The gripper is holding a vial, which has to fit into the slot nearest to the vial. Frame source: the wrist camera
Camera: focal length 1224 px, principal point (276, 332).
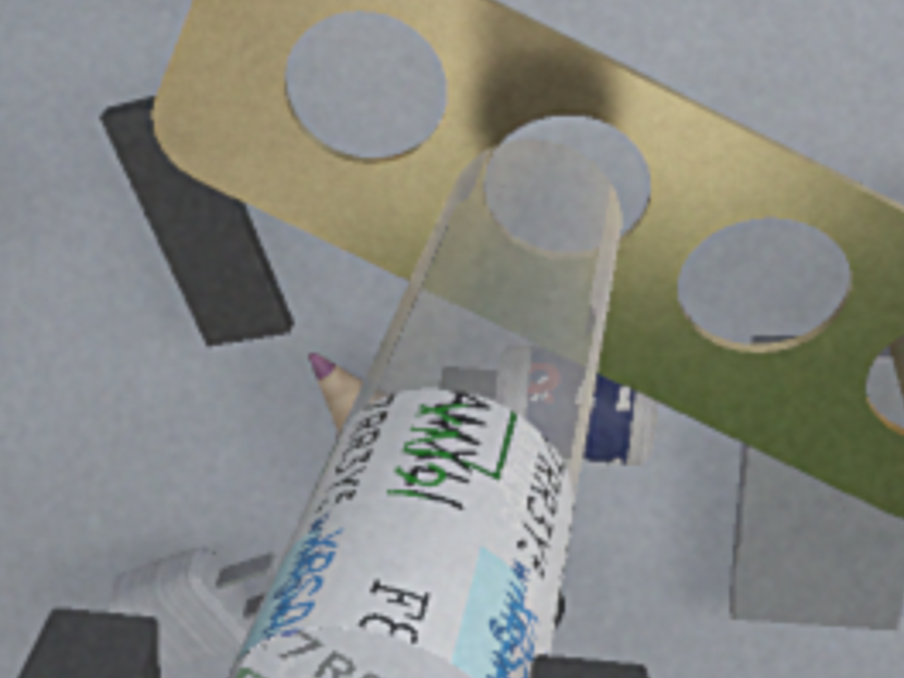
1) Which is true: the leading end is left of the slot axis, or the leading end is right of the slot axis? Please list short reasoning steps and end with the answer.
Leading end at (533, 216), slot at (565, 190)
Gap along the axis ≈ 15.0 mm
Pushed straight in, it lands at (539, 164)
Its miss has a component of 28.9 px left
Scale that way ≈ 6.91 px/mm
Offset = 28.9 / 6.91 = 4.2 mm
Answer: Left
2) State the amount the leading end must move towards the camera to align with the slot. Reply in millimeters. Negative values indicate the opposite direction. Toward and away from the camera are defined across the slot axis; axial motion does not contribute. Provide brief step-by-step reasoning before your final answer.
Leading end at (533, 216), slot at (565, 190)
Gap along the axis ≈ 15.0 mm
Pushed straight in, it lands at (539, 164)
Its miss has a component of 23.8 px towards the camera
Scale that way ≈ 5.95 px/mm
Offset = 23.8 / 5.95 = 4.0 mm
Answer: -4.0
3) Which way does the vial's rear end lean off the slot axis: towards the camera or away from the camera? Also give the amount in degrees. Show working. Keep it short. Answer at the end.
Leading end at (533, 216)
50 mm back along its center line: (470, 418)
If it were straight, that would be at (503, 459)
The difference has a component of 34.7 px towards the camera
At about 7.12 px/mm, that's 34.7 / 7.12 = 4.9 mm
Its rear end leans asin(4.9 / 50) = 6° that way, so its leading end points away from the camera
Answer: 6° towards
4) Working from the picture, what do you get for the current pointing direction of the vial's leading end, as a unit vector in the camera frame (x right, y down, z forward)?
[0.30, -0.50, 0.81]
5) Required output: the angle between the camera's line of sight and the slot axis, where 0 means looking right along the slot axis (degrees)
30
